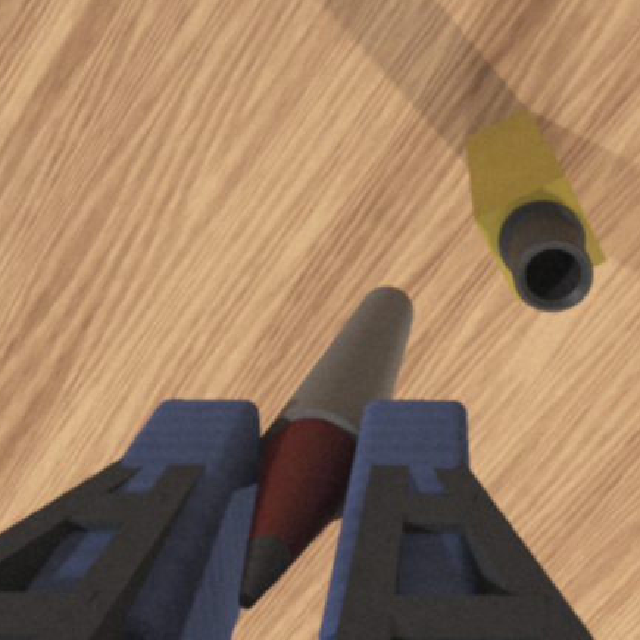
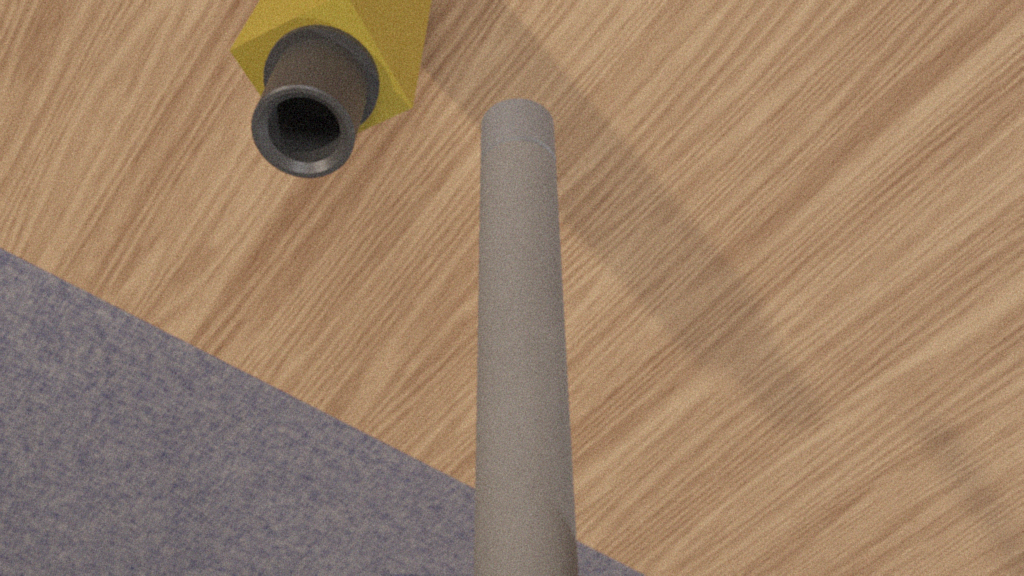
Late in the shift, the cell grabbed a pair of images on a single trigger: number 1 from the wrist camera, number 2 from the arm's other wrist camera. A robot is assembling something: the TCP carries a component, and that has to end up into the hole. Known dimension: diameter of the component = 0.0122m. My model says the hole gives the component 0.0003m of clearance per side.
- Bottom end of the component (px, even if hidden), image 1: x=387, y=312
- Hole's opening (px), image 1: x=553, y=277
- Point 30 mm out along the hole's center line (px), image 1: x=576, y=340
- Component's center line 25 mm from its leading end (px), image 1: x=375, y=337
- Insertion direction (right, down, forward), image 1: [0.02, -0.29, 0.96]
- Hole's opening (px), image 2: x=302, y=134
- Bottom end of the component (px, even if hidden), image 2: x=517, y=122
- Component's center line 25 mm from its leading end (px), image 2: x=519, y=233
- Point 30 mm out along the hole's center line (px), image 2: x=269, y=224
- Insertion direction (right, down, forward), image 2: [-0.01, -0.58, 0.81]
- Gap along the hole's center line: 0.62 cm
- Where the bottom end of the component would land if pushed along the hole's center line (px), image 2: x=516, y=106
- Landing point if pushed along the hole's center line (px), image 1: x=389, y=300
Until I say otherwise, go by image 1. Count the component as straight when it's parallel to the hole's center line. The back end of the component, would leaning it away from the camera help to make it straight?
Yes
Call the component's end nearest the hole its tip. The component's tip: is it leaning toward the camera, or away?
away
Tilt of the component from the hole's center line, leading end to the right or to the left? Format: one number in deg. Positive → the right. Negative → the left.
-1
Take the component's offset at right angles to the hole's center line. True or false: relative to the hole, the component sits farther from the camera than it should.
True
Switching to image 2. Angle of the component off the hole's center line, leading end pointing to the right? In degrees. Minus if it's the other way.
-3
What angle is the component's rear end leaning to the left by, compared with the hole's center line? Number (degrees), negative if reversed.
-3
